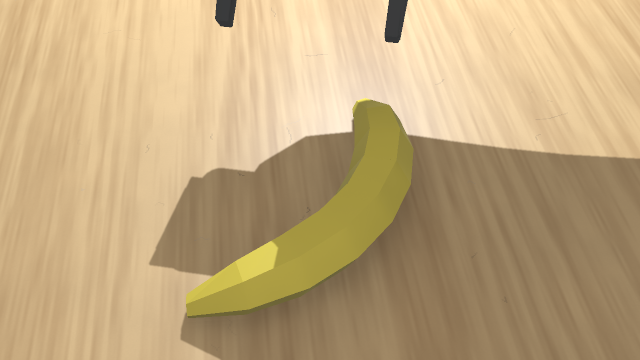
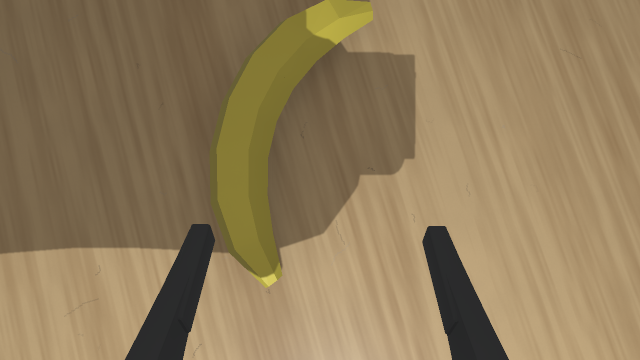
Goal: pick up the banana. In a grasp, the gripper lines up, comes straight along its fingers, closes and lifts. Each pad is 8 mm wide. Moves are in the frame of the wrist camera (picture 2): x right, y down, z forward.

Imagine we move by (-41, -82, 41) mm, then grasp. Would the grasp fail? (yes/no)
yes

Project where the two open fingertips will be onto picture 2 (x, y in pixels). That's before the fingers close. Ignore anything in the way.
(158, 58) and (319, 60)

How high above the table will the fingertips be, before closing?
41 mm

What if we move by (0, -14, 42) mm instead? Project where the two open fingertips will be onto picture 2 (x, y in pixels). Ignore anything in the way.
(238, 191) and (399, 192)

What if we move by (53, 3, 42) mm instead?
(343, 226) and (504, 227)

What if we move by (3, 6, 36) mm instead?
(241, 233) and (408, 235)

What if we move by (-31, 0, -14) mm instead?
(112, 238) and (348, 240)

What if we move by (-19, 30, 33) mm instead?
(195, 283) and (364, 284)

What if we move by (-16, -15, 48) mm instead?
(211, 190) and (367, 191)
